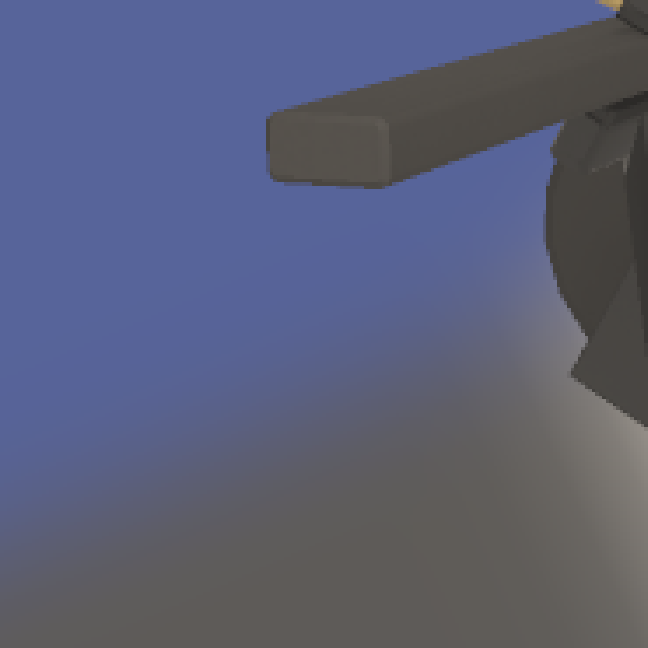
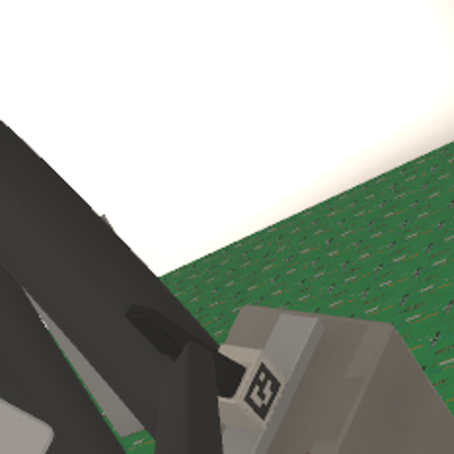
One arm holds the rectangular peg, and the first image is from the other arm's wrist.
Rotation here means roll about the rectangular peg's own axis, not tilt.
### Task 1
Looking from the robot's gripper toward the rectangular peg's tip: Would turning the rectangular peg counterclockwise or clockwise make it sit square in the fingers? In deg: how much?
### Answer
29° counterclockwise
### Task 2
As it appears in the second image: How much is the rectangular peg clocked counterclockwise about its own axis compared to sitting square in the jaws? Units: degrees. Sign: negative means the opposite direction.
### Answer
-29
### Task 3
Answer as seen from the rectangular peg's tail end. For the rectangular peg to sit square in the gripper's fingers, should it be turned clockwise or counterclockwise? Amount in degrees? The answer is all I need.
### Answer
29° counterclockwise
